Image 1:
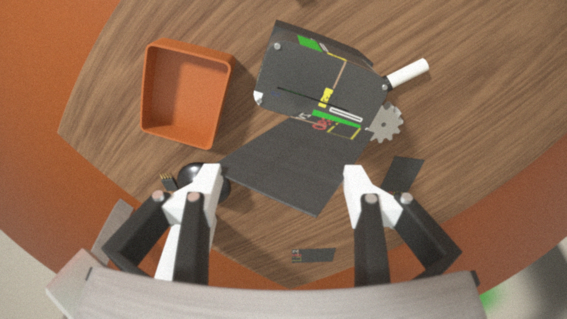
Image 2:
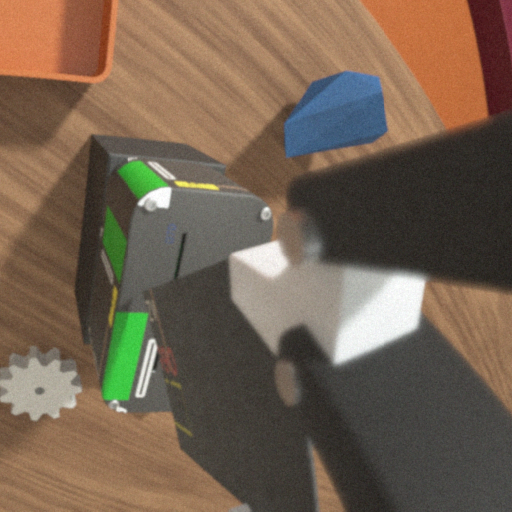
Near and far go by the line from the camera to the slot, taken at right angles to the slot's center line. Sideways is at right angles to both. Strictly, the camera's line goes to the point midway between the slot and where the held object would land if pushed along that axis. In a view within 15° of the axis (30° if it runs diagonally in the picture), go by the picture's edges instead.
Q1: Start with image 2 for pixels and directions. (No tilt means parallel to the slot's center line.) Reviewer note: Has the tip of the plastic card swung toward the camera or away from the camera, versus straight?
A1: The tip has swung 30° away from the camera.
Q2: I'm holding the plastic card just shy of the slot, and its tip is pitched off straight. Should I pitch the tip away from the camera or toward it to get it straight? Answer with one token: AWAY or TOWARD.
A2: TOWARD
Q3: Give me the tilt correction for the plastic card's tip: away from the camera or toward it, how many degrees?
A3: Toward the camera, 30°
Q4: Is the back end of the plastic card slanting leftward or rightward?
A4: It slants rightward.
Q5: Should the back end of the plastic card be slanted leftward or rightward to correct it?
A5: It should be slanted leftward.
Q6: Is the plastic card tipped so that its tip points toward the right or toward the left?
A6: Its tip points toward the left.
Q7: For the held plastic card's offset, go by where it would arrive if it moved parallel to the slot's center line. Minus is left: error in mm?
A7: -10.4 mm
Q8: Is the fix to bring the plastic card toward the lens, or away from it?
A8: Toward the lens, 10.2 mm.
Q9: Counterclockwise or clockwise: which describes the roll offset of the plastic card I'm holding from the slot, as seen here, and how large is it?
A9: Counterclockwise, 18°.
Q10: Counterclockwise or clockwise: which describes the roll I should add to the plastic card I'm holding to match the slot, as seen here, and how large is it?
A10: Clockwise, 18°.
